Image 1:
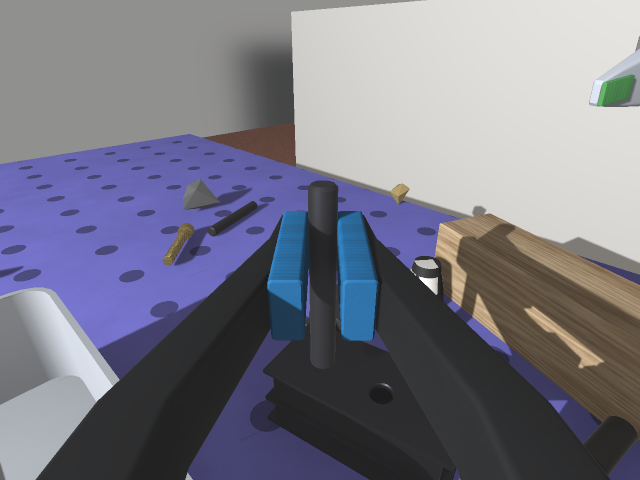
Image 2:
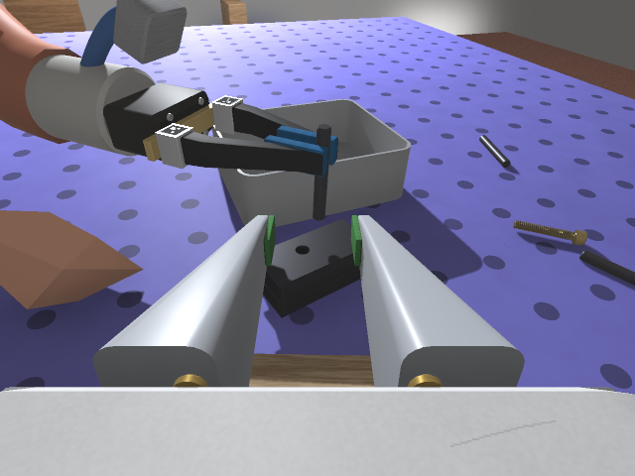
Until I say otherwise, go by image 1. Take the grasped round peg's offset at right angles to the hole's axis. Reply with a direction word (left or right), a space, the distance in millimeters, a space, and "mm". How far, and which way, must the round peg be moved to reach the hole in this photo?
right 22.5 mm
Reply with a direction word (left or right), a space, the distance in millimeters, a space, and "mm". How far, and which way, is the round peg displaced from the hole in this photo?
left 22.5 mm
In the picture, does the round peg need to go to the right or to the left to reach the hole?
It needs to go to the right.
